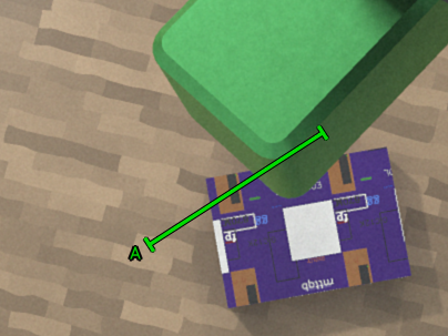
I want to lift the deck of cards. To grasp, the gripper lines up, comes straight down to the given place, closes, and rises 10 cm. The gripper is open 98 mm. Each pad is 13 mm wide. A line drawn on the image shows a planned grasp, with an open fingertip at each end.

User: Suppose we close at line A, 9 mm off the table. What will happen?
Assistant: It slips out as the fingers close.
